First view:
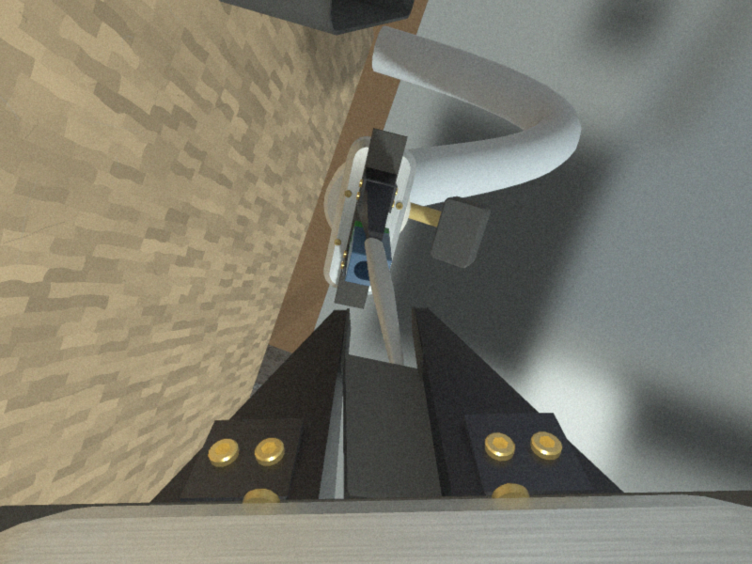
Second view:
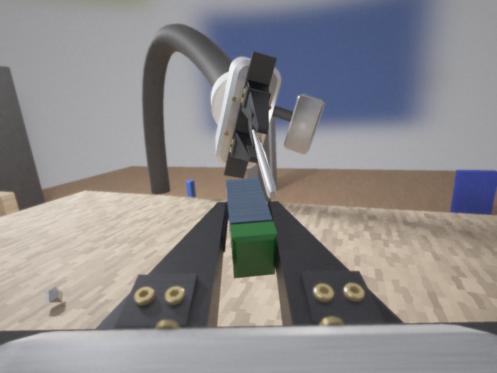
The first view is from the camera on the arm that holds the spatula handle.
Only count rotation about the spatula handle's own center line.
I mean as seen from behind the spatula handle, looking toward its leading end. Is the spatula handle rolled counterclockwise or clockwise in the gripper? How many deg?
Clockwise, 19°
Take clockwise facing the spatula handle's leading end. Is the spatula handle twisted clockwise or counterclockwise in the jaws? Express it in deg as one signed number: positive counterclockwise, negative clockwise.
19
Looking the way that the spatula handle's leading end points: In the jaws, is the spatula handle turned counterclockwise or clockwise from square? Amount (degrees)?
Clockwise, 19°
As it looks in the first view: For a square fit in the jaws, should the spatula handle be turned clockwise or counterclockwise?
Counterclockwise
